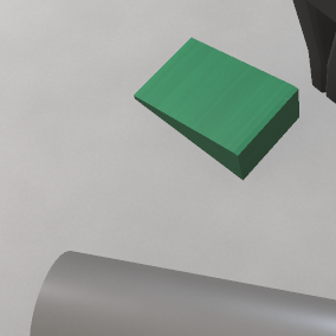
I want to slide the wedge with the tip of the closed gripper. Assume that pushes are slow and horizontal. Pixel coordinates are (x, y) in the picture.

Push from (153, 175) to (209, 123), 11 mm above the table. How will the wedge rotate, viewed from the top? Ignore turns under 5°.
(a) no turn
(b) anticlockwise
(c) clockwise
a
